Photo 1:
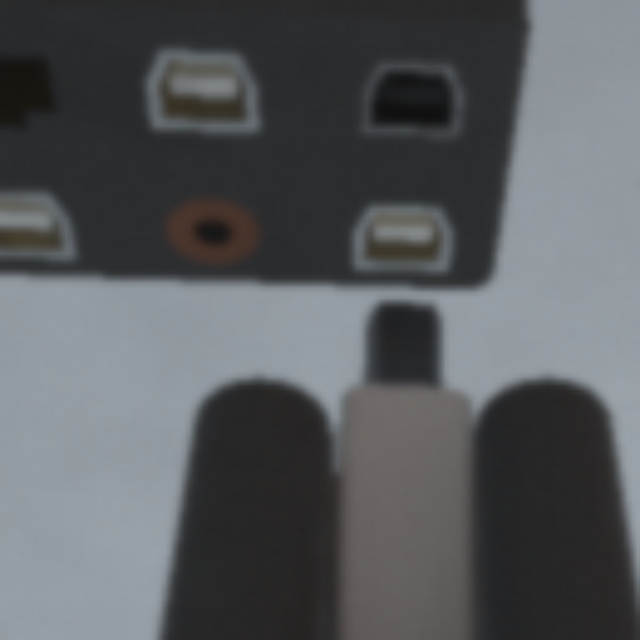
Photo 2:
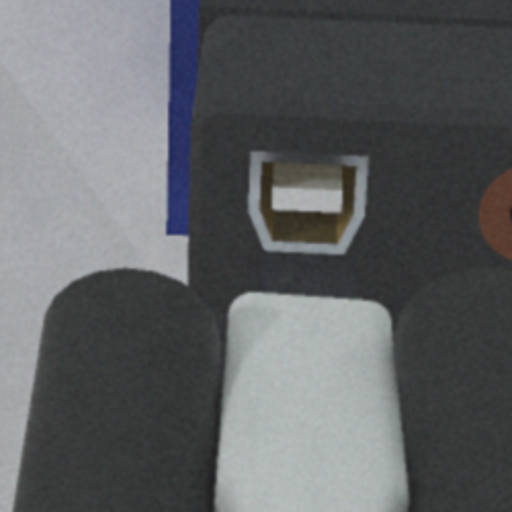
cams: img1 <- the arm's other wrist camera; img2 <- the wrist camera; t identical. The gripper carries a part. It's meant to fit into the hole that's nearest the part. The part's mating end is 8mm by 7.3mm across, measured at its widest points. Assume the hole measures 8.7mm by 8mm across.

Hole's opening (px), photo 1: (403, 238)
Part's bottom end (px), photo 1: (404, 321)
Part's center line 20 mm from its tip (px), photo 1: (403, 485)
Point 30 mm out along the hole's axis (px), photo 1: (403, 463)
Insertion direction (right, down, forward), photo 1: [0.00, -0.79, 0.61]
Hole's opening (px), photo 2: (307, 203)
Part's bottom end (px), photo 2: (305, 290)
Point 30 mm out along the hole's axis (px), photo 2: (307, 365)
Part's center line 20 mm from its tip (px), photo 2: (306, 404)
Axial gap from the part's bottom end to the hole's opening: 13.5 mm
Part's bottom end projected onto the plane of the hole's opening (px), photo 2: (305, 223)
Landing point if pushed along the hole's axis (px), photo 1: (404, 225)
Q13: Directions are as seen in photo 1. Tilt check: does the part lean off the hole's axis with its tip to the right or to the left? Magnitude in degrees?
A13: 0 degrees
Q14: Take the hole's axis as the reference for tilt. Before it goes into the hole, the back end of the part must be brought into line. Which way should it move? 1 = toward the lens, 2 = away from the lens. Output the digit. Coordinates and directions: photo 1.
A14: 1
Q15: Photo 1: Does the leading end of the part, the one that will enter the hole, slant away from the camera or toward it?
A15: toward
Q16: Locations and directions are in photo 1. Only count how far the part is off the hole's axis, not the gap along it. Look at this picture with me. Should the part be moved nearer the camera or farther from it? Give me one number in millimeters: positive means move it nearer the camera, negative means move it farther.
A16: -2.0 mm
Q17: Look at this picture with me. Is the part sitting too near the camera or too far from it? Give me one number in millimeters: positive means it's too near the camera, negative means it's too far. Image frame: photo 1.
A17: +2.0 mm
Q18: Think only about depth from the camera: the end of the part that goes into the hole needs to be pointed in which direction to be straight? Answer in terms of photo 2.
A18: Toward the camera
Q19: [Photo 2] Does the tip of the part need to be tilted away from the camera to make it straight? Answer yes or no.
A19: no
